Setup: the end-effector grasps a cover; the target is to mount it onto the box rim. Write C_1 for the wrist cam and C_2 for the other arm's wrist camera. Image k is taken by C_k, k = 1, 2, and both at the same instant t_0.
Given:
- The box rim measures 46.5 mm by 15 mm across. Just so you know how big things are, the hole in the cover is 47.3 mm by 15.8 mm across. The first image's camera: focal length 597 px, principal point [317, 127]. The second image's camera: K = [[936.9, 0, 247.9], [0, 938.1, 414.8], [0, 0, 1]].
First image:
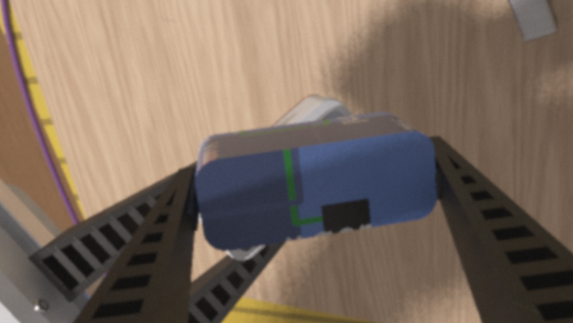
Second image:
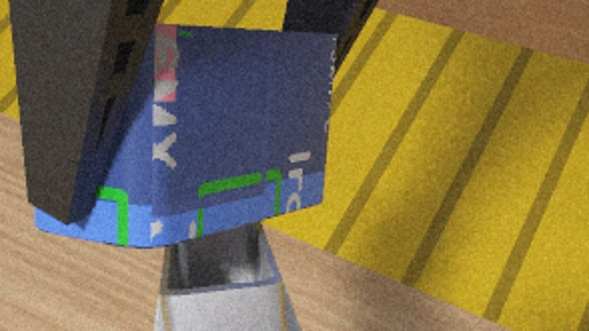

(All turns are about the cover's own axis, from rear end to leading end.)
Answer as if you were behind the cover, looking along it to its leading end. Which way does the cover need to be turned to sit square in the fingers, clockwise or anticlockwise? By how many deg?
anticlockwise, 0.8 degrees
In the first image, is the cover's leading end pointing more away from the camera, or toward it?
away
